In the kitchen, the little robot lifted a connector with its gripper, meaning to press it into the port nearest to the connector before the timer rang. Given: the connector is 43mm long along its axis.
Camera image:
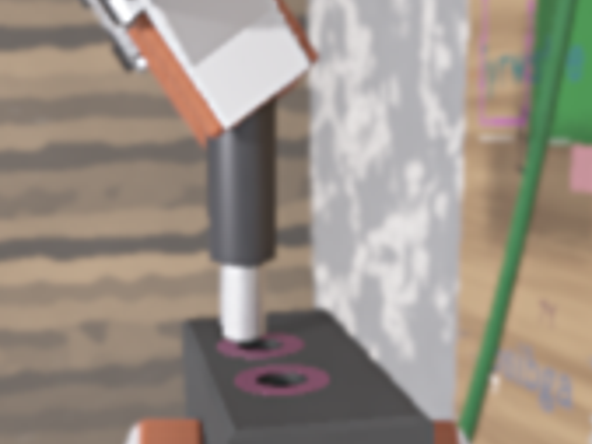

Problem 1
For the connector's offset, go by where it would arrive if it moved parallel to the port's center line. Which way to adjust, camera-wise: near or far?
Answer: Near.

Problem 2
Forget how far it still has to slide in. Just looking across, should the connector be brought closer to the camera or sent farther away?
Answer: closer

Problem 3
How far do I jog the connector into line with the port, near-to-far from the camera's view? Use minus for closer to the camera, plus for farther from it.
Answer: -2.9 mm

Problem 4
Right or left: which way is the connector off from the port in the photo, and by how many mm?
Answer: Left, 2.1 mm

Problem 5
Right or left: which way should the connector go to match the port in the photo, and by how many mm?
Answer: Right, 2.1 mm

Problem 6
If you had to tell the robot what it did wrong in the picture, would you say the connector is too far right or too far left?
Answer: I'd say it's too far left.
